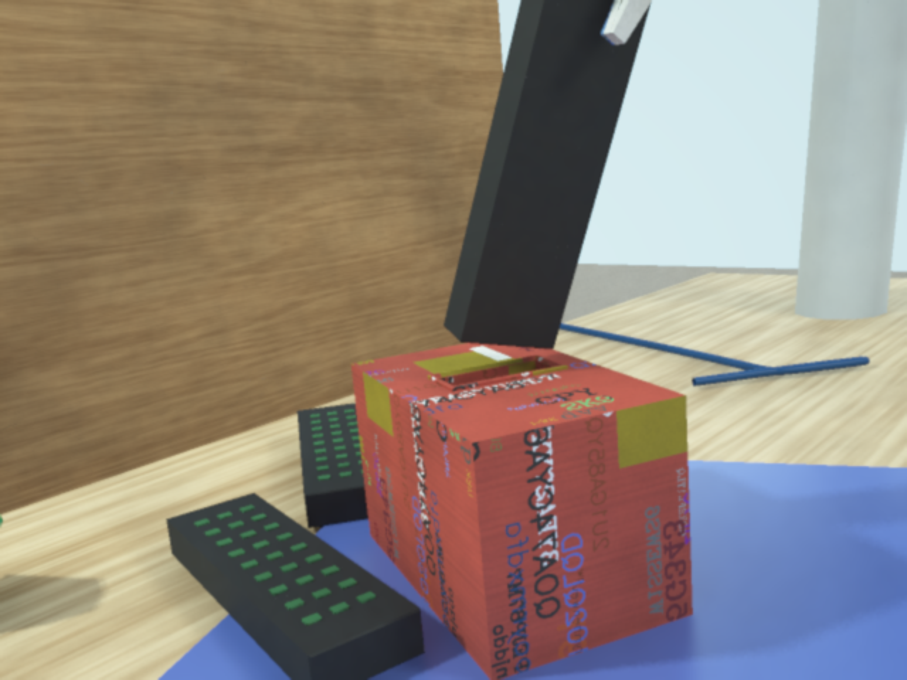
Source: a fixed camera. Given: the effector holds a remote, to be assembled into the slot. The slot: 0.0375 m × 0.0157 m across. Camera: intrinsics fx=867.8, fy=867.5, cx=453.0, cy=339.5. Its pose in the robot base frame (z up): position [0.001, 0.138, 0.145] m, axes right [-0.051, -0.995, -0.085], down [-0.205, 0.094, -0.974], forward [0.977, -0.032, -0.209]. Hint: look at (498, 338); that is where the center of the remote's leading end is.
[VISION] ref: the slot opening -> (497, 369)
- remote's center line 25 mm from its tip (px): (516, 270)
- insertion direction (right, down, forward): [0.08, 0.97, 0.21]
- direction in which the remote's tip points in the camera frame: [-0.22, 0.93, 0.31]
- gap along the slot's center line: 9 mm
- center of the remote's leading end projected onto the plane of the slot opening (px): (500, 364)

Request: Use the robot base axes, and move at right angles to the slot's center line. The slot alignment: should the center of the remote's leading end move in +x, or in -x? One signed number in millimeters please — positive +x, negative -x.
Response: -8

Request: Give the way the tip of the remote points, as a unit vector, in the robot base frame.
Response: [0.12, 0.30, -0.95]

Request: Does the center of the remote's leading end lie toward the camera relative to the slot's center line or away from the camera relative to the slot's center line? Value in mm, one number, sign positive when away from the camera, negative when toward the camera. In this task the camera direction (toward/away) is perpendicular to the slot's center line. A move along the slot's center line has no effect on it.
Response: 8

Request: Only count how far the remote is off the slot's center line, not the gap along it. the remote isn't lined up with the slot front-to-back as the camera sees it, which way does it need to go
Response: forward, toward the camera

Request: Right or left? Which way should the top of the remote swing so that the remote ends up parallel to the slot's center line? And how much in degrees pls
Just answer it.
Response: 18° left

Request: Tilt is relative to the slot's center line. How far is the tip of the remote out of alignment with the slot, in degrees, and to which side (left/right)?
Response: 18 degrees, left

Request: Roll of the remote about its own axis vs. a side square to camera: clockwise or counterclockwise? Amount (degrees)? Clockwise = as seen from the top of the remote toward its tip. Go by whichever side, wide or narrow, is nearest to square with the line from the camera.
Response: 31° counterclockwise

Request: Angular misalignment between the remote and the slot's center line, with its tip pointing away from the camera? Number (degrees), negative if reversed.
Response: 6

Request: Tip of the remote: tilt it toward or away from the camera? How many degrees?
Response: Toward, 6°

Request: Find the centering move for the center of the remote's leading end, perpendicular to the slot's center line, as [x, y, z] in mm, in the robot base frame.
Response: [-7.6, 1.9, 0.0]

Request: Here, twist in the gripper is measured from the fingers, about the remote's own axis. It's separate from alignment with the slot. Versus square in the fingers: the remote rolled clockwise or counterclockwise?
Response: clockwise

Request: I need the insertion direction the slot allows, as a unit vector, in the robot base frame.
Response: [0.00, 0.00, -1.00]

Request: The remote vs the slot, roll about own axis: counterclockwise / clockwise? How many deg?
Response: 1° counterclockwise
